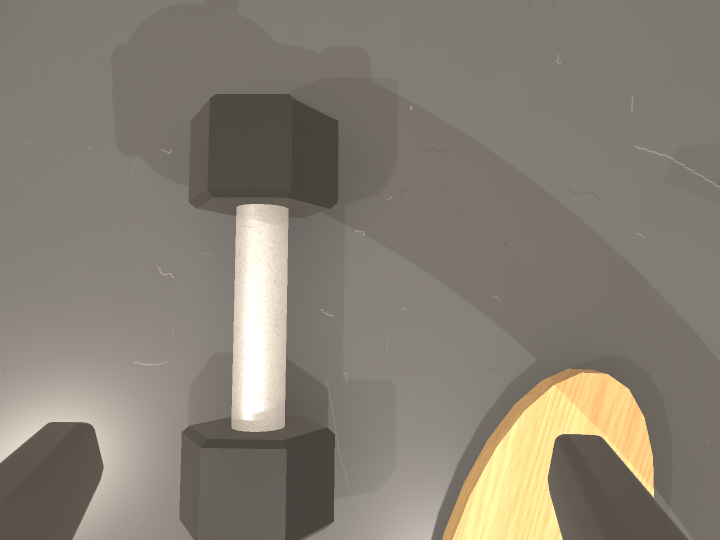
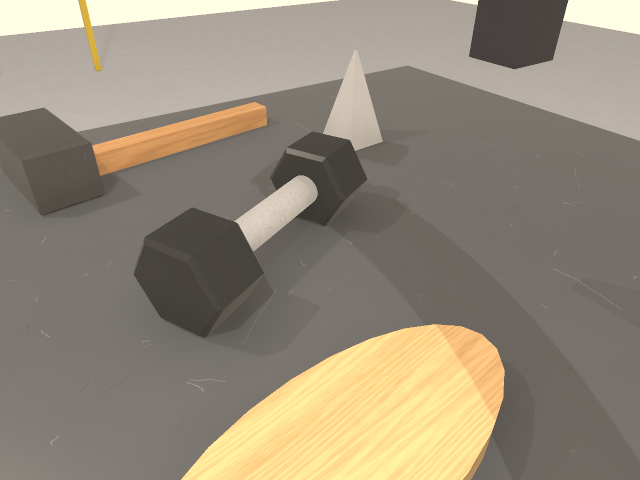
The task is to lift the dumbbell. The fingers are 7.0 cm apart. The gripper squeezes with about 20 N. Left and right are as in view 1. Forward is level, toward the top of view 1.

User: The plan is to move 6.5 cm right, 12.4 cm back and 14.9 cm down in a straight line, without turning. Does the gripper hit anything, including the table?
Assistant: No.
